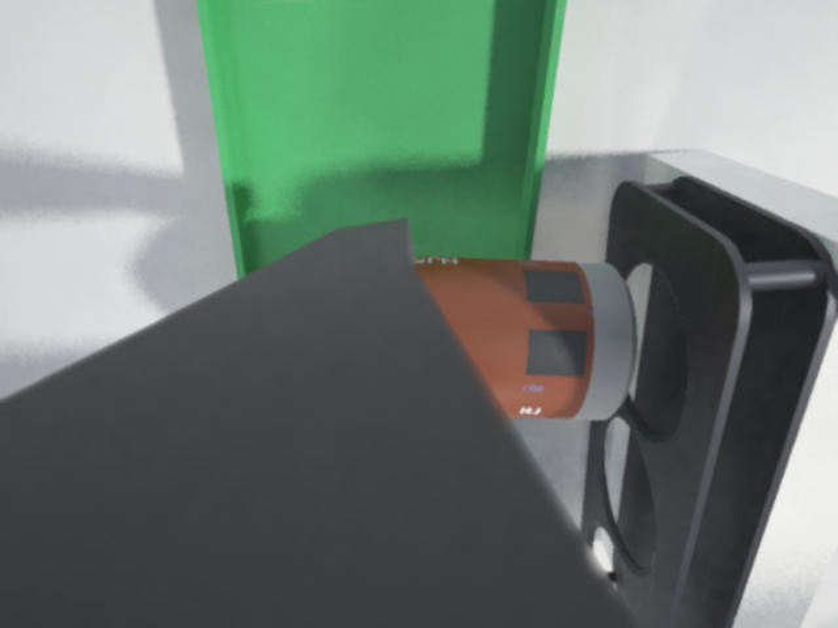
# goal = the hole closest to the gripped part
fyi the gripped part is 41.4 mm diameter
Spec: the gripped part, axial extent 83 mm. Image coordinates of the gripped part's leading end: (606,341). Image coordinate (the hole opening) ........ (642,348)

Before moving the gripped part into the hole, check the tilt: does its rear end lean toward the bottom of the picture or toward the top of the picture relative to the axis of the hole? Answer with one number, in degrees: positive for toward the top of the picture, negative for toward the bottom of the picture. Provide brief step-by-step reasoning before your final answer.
Leading end at (606,341)
30 mm back along its center line: (494,337)
If it were straight, that would be at (493,349)
The difference has a component of 11.9 px toward the top of the picture
At about 3.74 px/mm, that's 11.9 / 3.74 = 3.2 mm
Its rear end leans asin(3.2 / 30) = 6° that way, so its leading end points toward the bottom of the picture
=> 6
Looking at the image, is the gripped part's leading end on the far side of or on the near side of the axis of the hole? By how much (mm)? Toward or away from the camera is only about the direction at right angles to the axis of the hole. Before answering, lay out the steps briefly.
Leading end at (606,341), hole at (642,348)
Gap along the axis ≈ 7.8 mm
Pushed straight in, it lands at (636,339)
Its miss has a component of 5.1 px to the far side
Scale that way ≈ 1.47 px/mm
Offset = 5.1 / 1.47 = 3.5 mm
=> far side, 3.5 mm
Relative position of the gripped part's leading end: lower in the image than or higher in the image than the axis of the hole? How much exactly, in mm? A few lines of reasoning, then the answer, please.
Leading end at (606,341), hole at (642,348)
Gap along the axis ≈ 7.8 mm
Pushed straight in, it lands at (636,339)
Its miss has a component of 9.4 px toward the top of the picture
Scale that way ≈ 3.83 px/mm
Offset = 9.4 / 3.83 = 2.5 mm
=> higher, 2.5 mm
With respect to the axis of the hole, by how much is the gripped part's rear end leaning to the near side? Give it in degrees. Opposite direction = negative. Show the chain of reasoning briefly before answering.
If it were straight, the gripped part would be seen about 72° from end-on
It's seen about 69° from end-on
Its rear end leans 72 - 69 = 3° to the near side, so its leading end points to the far side
=> 3
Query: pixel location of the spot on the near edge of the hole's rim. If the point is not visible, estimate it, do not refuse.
(681,346)
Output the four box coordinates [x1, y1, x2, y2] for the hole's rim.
[613, 263, 683, 434]
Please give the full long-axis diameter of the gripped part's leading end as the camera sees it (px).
141 px
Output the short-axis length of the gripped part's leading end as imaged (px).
54 px
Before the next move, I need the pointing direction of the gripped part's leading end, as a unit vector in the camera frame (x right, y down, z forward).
[1.00, 0.04, 0.01]
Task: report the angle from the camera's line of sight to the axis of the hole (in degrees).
69°
